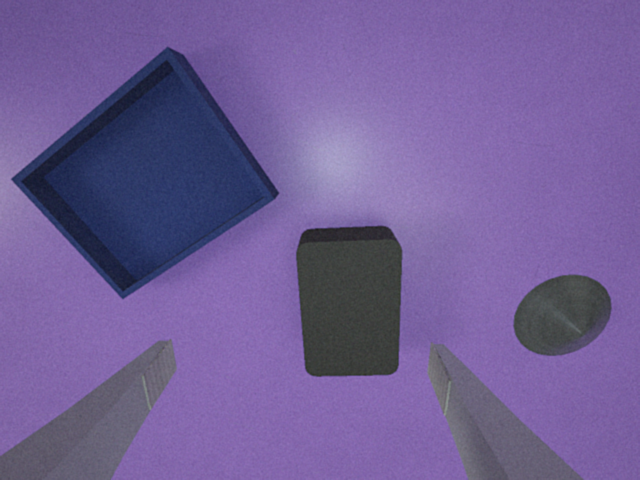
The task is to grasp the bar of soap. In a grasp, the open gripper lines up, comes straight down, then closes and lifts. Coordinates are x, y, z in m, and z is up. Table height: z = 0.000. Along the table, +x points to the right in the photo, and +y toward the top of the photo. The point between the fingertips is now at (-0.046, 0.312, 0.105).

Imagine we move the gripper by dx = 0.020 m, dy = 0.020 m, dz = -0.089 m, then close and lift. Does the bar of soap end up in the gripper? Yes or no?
No
